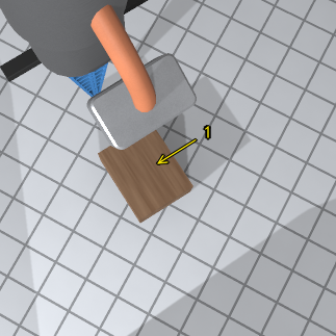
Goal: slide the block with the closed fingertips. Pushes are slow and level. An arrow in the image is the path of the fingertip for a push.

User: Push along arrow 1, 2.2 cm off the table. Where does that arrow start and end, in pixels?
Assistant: From (195, 139) to (158, 163)

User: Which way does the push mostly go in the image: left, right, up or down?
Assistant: left

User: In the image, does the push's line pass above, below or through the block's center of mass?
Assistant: Through it

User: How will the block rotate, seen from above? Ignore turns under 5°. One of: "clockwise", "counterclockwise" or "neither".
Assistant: neither
